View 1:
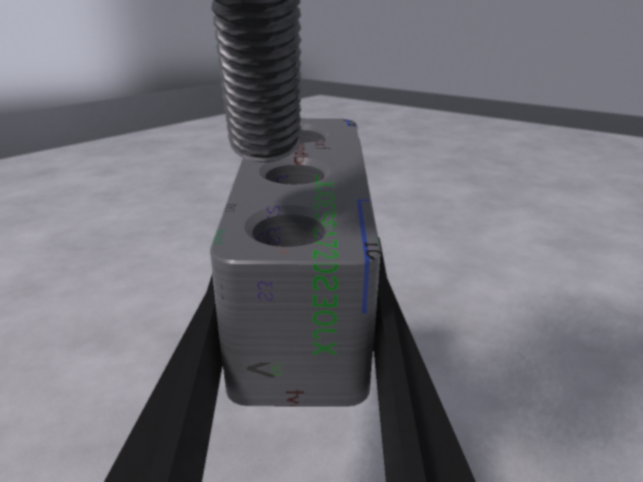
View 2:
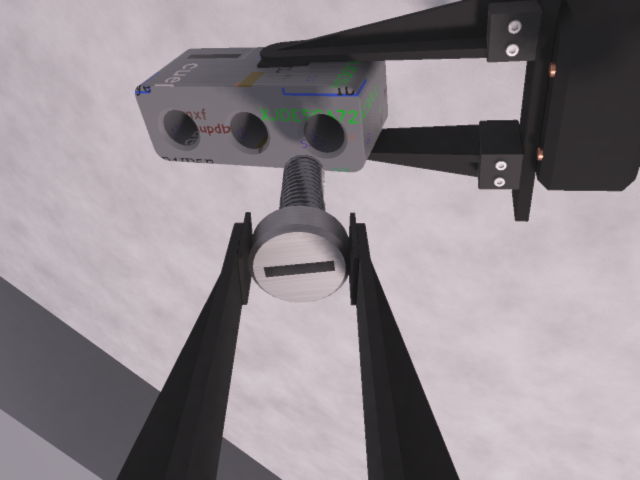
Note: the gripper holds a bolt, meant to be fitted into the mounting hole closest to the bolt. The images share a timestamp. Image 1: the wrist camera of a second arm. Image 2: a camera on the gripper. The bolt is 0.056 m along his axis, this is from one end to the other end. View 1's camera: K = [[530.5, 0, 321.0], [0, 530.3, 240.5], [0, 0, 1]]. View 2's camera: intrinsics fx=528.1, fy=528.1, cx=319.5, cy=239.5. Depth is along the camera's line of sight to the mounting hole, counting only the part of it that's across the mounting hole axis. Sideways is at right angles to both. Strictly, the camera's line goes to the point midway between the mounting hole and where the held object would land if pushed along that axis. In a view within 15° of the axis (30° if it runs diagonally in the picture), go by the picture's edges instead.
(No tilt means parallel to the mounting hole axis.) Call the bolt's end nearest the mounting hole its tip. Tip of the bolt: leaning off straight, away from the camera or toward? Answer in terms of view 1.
Away
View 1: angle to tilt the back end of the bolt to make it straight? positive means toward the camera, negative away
-19°
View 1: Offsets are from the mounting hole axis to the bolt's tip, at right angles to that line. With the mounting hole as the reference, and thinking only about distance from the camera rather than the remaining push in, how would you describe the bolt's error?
Further from the camera than the target
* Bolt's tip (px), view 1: (265, 141)
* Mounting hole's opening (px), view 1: (288, 224)
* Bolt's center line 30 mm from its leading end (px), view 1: (256, 5)
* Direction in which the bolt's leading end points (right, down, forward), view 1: [-0.03, 0.66, 0.75]
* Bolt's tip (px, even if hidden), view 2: (304, 172)
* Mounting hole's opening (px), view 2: (322, 135)
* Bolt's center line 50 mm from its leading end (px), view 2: (300, 255)
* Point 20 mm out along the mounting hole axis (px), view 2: (306, 161)
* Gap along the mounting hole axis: 20 mm
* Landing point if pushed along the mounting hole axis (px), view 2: (320, 146)
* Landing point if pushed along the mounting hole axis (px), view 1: (269, 221)
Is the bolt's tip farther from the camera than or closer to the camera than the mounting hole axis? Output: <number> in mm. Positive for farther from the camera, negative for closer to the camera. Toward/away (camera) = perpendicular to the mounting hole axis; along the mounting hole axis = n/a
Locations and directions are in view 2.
5
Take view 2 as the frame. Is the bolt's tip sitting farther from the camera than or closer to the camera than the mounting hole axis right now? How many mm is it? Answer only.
Farther, 5 mm
